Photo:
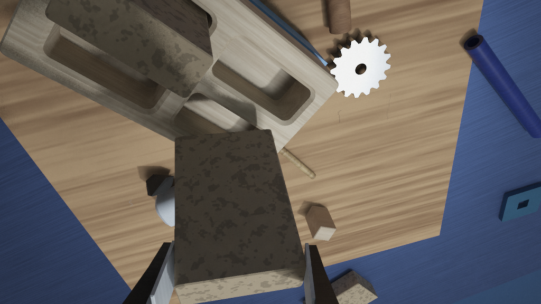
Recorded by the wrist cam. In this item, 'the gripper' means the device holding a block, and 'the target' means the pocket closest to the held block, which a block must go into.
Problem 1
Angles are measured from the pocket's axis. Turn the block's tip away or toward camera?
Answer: away

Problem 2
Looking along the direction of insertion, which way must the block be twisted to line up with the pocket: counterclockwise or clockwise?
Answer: clockwise

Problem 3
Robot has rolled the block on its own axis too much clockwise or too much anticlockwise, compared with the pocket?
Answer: anticlockwise

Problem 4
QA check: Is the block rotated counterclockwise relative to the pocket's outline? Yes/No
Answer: Yes

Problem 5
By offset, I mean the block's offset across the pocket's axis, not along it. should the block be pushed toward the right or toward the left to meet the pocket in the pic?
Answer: toward the right

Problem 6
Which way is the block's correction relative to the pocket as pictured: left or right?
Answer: Right

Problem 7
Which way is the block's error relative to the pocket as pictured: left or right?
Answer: Left
